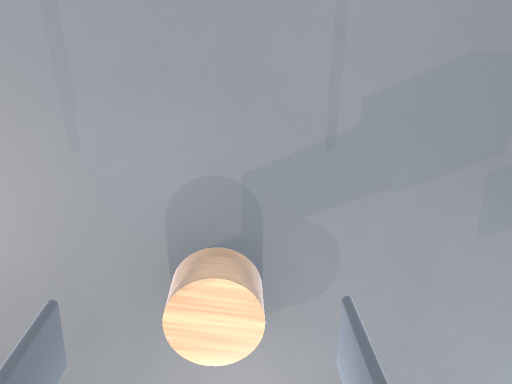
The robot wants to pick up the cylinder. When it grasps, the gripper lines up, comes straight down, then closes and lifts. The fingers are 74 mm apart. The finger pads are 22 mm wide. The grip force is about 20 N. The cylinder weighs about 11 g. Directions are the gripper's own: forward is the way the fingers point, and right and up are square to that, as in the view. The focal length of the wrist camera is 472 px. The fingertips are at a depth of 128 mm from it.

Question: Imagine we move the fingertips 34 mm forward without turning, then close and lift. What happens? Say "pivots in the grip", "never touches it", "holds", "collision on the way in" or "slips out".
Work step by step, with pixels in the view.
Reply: Open fingertips: (98, 271) and (317, 269)
Their height above the table: 7 mm
Way in: clear.
The fingers overlap it by 15 mm from their tips.
Width at the pads: 31 mm
Once gripped, the pads press on it about 5° from head-on.
Weight: about 11 g
Center of mass: (215, 304), 9 mm horizontally from the middle of where it's gripped
The pads can hold that.
Answer: holds
